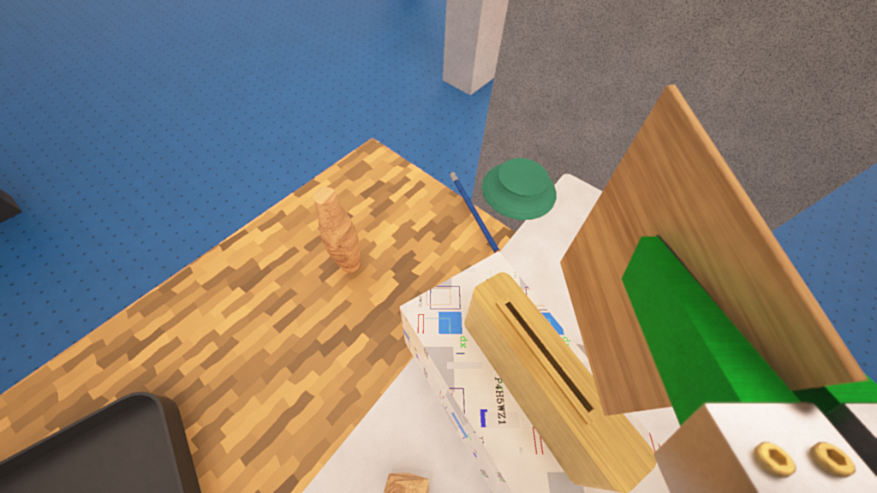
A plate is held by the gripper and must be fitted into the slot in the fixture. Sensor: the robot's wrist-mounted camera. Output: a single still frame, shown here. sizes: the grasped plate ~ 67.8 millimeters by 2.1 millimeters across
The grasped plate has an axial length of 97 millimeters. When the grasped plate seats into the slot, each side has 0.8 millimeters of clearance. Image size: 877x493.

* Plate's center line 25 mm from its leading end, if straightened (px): (607, 309)
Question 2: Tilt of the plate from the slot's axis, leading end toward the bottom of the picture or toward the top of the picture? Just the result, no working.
Up
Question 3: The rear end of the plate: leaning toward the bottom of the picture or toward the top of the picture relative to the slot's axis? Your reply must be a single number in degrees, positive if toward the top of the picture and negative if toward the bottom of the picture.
-3
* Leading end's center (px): (581, 330)
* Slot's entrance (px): (546, 352)
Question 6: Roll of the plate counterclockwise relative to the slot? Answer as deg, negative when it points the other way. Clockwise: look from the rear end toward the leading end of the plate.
-27
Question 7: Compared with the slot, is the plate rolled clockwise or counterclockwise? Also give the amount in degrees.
27° clockwise
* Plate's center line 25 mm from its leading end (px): (603, 312)
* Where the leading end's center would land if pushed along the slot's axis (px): (550, 356)
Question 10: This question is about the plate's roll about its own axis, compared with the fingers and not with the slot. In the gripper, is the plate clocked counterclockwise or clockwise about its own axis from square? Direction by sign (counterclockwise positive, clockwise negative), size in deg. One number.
+5
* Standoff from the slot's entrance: 44 mm
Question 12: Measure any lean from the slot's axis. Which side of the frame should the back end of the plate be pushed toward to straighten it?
Right
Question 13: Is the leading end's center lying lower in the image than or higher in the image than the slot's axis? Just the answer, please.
Lower
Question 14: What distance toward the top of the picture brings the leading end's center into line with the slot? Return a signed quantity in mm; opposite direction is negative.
+2
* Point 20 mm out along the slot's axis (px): (558, 341)
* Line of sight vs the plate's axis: 25°
